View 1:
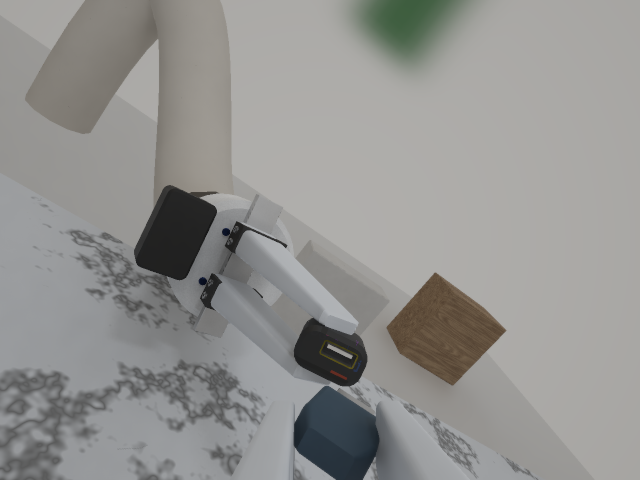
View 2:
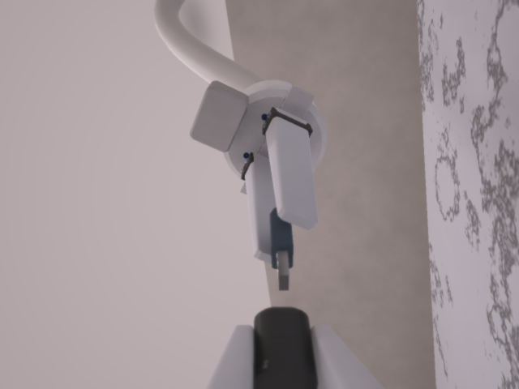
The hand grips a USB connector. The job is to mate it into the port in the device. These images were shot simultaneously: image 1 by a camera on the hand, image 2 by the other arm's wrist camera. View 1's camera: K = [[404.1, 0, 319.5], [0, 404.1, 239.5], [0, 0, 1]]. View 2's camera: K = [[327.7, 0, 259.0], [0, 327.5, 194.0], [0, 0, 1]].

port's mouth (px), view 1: (338, 354)
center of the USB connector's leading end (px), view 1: (353, 405)
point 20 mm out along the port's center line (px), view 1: (339, 370)
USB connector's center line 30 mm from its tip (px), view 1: (331, 442)
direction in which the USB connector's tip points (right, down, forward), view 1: [0.24, 0.13, 0.96]
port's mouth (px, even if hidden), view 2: (273, 334)
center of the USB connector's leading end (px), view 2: (283, 283)
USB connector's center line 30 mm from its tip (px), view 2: (280, 225)
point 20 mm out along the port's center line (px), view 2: (271, 286)
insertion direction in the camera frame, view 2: [0.00, 0.54, -0.84]
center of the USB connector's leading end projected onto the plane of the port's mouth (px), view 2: (288, 347)
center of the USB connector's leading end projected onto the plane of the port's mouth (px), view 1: (350, 376)
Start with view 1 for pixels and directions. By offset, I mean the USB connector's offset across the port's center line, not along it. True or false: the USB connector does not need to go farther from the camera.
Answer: True
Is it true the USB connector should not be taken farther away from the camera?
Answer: Yes
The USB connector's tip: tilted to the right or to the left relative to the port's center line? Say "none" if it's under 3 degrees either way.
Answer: right
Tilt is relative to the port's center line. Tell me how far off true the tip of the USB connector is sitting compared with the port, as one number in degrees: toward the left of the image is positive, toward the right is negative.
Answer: -11°
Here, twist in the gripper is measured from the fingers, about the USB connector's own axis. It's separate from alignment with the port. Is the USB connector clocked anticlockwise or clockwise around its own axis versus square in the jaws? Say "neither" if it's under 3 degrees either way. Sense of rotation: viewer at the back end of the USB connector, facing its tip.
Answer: clockwise
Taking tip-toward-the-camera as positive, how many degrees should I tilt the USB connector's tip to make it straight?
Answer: 6 degrees
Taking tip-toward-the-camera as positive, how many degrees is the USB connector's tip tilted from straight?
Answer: -6 degrees
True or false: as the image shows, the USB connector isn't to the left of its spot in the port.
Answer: True
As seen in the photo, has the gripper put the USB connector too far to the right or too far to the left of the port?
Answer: It has put it too far to the right.
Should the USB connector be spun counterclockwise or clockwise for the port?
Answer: Counterclockwise
